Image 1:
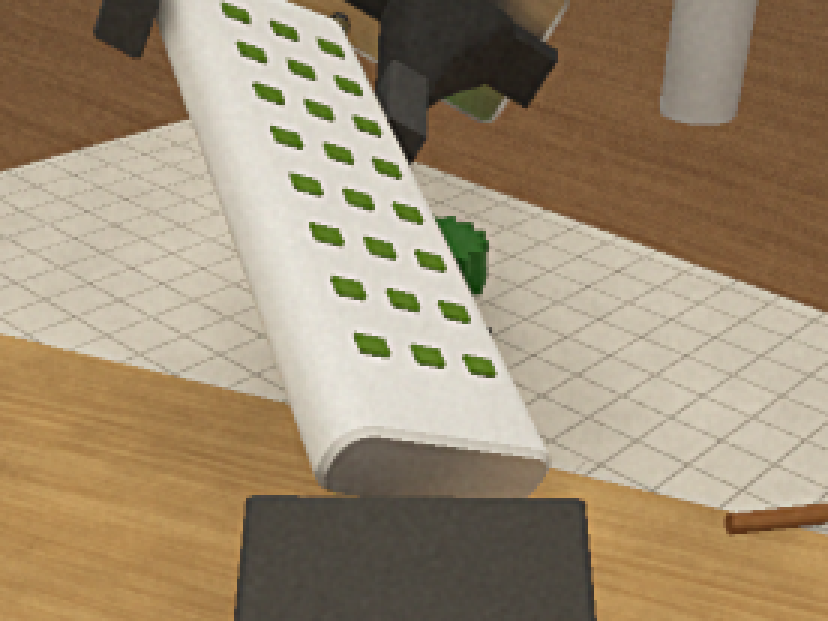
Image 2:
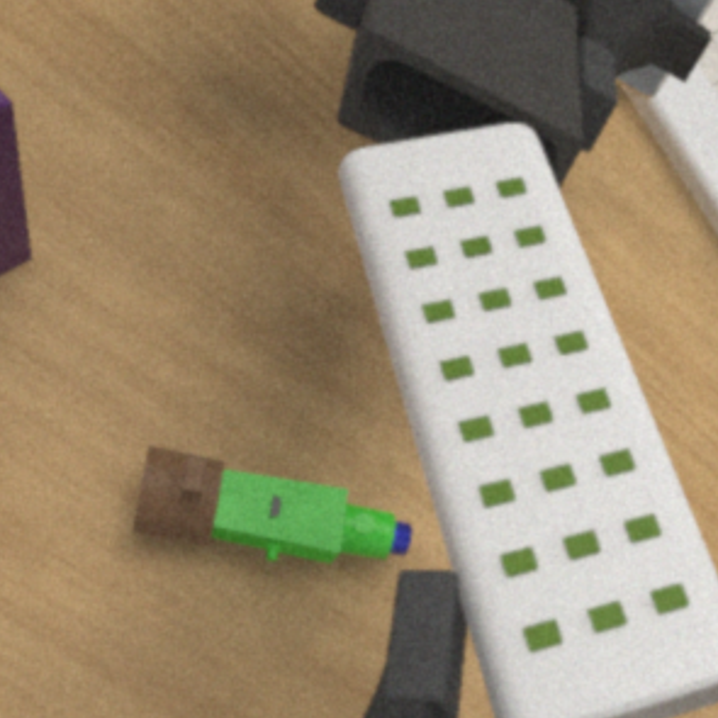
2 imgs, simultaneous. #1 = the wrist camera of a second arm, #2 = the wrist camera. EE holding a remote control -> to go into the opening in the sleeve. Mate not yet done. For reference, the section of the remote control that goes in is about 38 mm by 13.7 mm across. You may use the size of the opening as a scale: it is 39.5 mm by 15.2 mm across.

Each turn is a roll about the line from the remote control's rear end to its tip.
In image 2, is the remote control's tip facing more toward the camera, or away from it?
Away
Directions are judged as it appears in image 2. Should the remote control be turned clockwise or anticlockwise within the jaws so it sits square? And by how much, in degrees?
2° anticlockwise
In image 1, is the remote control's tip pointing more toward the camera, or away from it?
Toward
